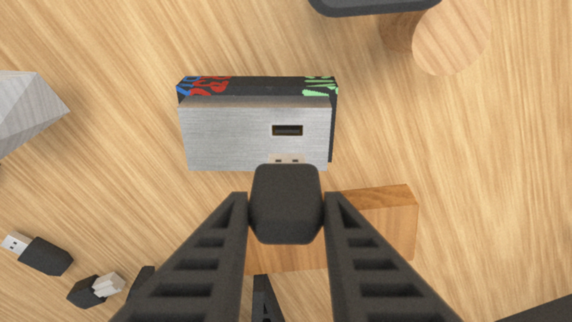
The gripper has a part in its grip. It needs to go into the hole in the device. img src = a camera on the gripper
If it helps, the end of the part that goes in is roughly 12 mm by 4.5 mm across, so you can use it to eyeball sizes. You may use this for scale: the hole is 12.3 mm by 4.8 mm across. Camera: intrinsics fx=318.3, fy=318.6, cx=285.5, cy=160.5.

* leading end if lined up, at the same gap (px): (287, 159)
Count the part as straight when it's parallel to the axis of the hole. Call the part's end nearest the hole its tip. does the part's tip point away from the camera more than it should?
yes
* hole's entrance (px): (287, 130)
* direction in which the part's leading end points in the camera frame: [0.01, -0.46, 0.89]
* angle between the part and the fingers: 7°
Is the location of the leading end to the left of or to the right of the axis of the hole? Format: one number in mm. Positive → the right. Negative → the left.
-0.1
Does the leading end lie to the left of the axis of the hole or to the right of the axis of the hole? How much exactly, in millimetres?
0.1 mm left
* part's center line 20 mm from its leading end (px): (286, 191)
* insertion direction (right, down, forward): [0.01, -0.51, 0.86]
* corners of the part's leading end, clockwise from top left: (268, 152), (305, 153), (304, 165), (269, 164)
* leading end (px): (287, 159)
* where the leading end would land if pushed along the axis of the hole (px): (287, 130)
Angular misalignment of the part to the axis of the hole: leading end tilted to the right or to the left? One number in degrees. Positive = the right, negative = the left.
0
